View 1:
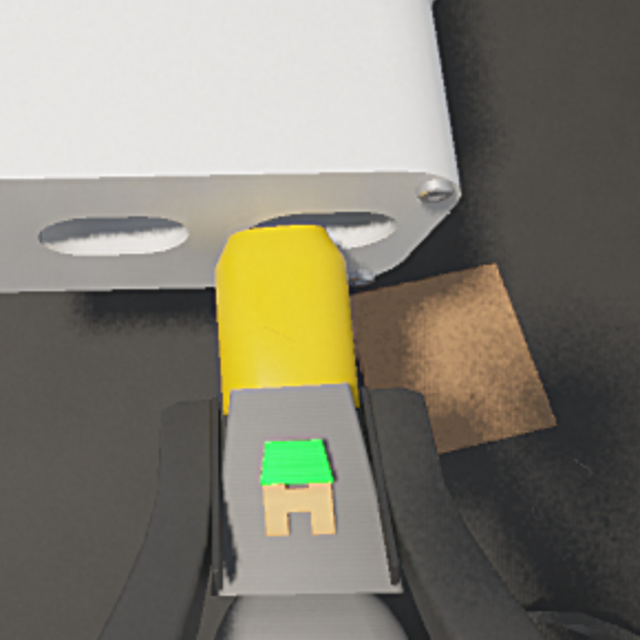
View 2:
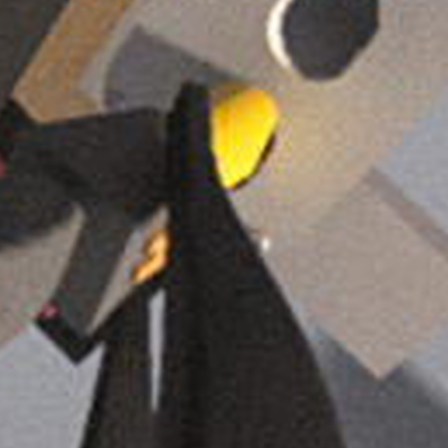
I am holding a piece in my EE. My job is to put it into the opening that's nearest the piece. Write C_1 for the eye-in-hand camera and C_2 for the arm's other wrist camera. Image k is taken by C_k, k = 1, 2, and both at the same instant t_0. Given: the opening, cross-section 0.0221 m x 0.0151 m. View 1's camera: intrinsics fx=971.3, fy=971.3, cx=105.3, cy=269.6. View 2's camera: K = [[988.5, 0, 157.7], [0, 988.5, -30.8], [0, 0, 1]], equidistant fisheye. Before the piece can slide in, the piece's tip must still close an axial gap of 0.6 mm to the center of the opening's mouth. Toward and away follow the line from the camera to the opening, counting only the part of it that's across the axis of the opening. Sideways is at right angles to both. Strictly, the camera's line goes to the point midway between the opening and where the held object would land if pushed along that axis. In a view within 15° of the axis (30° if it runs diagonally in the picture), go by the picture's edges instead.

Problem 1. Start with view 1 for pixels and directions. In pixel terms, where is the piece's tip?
(277, 235)
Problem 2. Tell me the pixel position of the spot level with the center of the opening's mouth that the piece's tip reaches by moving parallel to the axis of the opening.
(276, 231)
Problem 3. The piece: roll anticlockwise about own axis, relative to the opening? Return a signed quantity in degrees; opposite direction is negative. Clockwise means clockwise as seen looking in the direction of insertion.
12
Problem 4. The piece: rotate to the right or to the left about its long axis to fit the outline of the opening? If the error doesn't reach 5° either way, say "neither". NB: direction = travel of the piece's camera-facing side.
right
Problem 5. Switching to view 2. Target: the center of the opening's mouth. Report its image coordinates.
(226, 140)
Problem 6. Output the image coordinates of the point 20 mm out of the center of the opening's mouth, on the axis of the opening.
(168, 187)
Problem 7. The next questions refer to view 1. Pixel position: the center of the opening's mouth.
(320, 232)
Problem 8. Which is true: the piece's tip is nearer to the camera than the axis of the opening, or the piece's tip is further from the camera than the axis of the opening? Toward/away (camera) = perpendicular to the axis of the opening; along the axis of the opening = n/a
nearer
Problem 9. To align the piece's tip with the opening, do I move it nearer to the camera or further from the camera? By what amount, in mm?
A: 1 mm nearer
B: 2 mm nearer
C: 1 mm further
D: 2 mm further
D
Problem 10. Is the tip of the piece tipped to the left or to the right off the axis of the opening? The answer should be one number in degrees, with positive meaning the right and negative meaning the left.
1
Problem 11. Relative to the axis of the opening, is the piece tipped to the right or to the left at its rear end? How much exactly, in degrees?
left, 1°
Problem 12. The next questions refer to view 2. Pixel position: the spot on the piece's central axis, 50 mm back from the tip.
(59, 231)
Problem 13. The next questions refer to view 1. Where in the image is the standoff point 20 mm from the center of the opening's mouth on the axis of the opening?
(334, 358)
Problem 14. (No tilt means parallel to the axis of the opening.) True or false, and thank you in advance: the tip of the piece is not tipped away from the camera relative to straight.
True
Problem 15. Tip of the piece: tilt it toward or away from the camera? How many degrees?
Away, 5°
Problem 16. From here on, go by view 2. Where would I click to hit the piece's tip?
(247, 121)
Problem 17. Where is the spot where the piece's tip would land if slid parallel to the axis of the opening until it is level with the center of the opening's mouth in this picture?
(249, 120)
